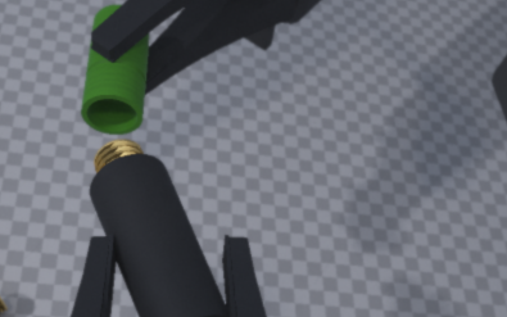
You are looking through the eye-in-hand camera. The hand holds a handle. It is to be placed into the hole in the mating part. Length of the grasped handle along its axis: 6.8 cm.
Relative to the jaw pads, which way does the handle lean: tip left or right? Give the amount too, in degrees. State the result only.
left, 19 degrees

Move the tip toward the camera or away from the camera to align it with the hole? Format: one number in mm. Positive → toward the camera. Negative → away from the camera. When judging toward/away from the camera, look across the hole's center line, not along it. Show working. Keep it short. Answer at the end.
Tip at (117, 157), hole at (112, 115)
Gap along the axis ≈ 19.6 mm
Pushed straight in, it lands at (122, 107)
Its miss has a component of 9.4 px toward the camera
Scale that way ≈ 1.97 px/mm
Offset = 9.4 / 1.97 = 4.8 mm
Answer: -4.8

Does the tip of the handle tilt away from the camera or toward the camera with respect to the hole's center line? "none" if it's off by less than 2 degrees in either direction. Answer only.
away

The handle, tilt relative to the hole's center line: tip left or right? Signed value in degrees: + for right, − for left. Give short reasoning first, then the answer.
Tip at (117, 157)
50 mm back along its center line: (171, 284)
If it were straight, that would be at (102, 310)
The difference has a component of 63.1 px right
At about 3.76 px/mm, that's 63.1 / 3.76 = 16.8 mm
Its tail end leans asin(16.8 / 50) = 20° that way, so its tip points left
Answer: -20
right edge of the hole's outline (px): (137, 119)
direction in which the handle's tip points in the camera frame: [-0.34, -0.75, 0.57]
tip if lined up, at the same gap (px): (106, 165)
